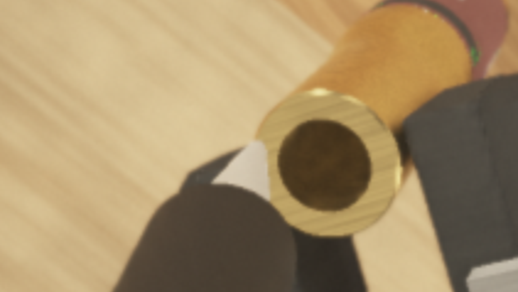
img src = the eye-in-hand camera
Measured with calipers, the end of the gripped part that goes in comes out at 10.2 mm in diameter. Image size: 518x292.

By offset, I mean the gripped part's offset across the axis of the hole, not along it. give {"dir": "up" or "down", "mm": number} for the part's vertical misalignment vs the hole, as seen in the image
{"dir": "up", "mm": 4.5}

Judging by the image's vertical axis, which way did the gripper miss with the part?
Up

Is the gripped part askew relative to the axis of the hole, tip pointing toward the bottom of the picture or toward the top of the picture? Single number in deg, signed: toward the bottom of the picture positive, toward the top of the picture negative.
-3

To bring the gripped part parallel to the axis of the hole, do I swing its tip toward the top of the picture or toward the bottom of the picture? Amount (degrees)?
down, 3 degrees

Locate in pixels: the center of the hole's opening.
(324, 165)

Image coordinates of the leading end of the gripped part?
(256, 148)

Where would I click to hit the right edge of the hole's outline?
(371, 168)

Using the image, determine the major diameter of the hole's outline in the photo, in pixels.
98 px

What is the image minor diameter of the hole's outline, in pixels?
89 px

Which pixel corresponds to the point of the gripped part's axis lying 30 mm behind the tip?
(214, 267)

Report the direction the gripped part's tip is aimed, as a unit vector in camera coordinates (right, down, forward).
[-0.01, -0.23, 0.97]

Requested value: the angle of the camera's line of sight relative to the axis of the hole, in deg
25 degrees

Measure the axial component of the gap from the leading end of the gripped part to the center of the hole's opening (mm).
8.3 mm

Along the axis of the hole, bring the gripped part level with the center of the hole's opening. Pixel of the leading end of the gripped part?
(279, 127)
